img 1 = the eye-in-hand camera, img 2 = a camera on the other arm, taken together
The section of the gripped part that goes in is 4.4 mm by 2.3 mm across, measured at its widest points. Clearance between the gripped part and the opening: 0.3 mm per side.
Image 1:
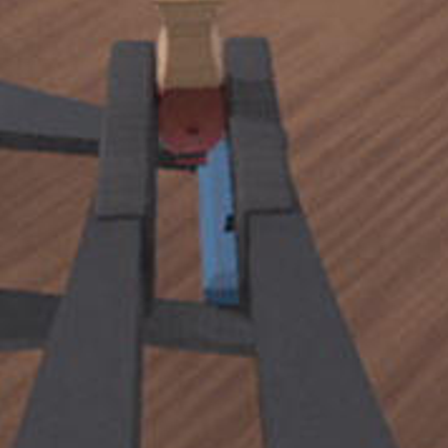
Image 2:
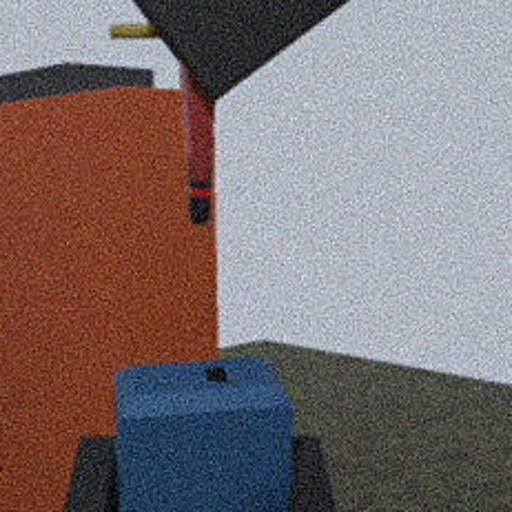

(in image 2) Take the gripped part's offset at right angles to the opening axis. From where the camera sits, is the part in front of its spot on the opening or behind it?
in front
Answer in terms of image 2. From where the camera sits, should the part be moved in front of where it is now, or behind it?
behind
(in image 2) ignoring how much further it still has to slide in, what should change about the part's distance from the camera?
make it farther
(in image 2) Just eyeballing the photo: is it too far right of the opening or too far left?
It's too far left.
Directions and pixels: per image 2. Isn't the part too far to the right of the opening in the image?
No
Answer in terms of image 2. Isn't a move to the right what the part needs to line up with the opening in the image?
Yes
